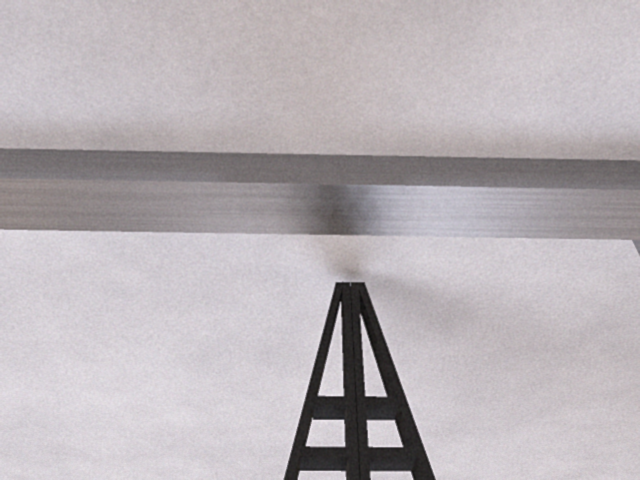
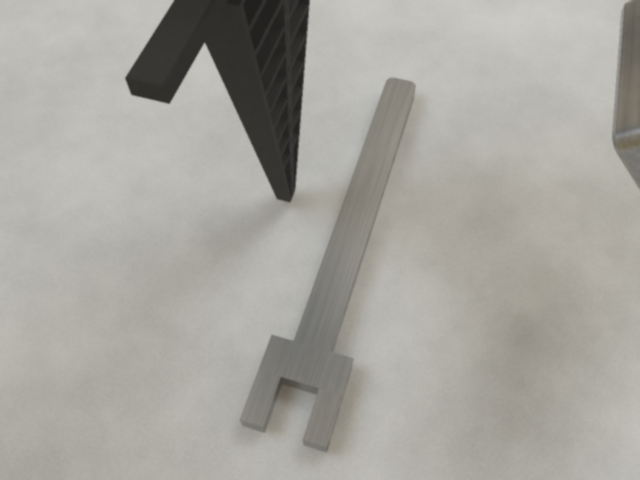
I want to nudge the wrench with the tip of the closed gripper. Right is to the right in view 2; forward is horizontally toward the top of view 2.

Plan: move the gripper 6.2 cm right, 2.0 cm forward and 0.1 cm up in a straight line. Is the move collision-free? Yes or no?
No
